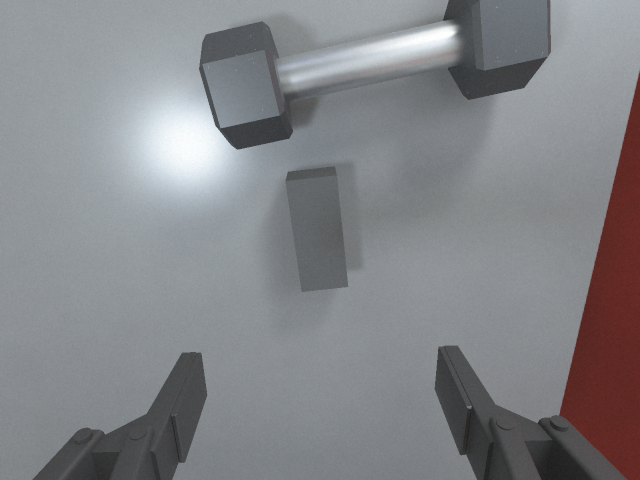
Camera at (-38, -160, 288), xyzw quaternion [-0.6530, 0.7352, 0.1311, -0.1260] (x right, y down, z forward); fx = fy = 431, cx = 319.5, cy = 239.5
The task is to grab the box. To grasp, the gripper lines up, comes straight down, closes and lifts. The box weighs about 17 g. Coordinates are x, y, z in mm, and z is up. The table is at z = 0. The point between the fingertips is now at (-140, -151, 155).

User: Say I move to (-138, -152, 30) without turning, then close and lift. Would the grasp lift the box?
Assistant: No

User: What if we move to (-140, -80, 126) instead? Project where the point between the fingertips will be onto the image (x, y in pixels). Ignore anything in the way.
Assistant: (160, 345)

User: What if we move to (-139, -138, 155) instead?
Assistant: (285, 371)

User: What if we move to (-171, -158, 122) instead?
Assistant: (343, 378)

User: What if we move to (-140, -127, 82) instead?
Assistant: (274, 287)
